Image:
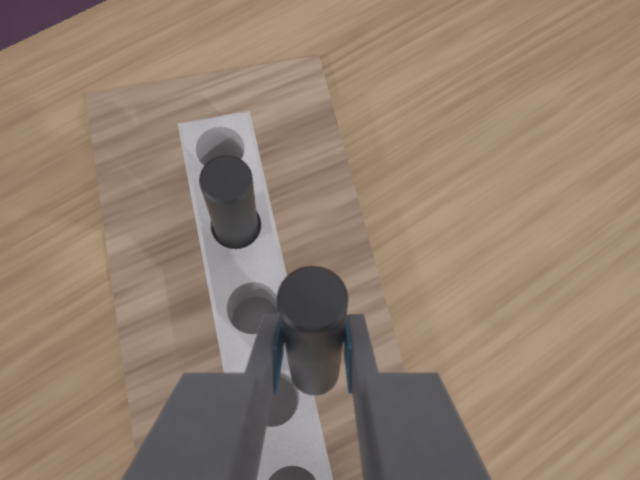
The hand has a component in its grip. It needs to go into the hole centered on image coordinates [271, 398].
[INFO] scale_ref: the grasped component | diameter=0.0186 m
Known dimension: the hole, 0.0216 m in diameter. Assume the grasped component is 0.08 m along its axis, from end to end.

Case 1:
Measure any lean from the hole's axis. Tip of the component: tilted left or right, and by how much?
Right by 4°
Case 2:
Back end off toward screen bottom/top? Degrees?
Toward screen top, 8°
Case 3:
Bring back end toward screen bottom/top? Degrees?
Toward screen bottom, 8°
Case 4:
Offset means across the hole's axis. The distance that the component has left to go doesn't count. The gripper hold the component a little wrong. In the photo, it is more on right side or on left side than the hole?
Right side
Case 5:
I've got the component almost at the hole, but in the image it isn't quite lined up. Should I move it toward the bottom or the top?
bottom
